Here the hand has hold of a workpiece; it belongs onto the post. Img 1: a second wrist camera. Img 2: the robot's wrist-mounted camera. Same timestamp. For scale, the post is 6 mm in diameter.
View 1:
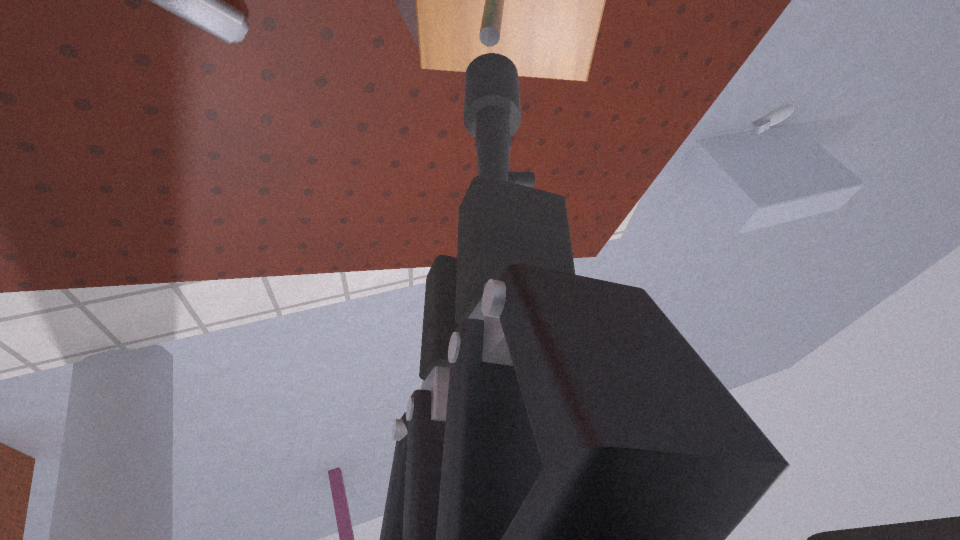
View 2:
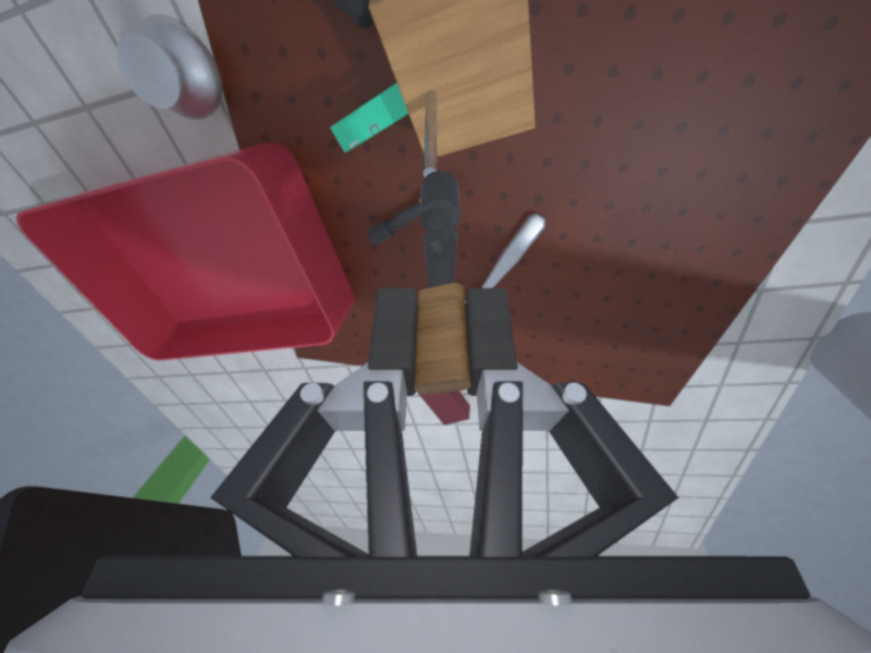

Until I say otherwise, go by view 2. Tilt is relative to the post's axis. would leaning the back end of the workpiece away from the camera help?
yes

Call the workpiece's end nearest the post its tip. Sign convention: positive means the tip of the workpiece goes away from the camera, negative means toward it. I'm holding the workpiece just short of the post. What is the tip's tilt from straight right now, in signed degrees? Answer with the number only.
5

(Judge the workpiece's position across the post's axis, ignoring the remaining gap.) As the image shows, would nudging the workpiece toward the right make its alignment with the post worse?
Yes

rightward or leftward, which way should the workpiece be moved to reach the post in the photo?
leftward

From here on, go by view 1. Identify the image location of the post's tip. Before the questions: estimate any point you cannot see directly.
(489, 36)

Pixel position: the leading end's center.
(491, 77)

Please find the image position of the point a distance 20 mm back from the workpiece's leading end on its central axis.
(492, 123)

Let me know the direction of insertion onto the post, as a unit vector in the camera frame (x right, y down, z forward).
[0.09, -0.81, 0.58]

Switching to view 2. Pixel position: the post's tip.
(430, 173)

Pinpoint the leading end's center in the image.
(439, 187)

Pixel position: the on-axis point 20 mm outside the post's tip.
(429, 207)

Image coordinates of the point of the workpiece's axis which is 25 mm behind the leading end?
(440, 229)

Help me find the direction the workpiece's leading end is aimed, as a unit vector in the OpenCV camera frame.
[0.00, -0.83, 0.56]

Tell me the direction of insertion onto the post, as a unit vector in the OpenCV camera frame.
[0.00, -0.88, 0.48]

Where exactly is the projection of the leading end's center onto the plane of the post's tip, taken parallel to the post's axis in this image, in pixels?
(439, 167)

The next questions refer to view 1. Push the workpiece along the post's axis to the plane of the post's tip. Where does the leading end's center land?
(494, 52)

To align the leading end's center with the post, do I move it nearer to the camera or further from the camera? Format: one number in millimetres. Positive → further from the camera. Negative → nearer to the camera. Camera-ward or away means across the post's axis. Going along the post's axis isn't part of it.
-4.6

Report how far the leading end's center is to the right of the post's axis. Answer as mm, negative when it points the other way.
2.2

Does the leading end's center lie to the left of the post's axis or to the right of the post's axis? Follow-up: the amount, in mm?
right, 2.2 mm
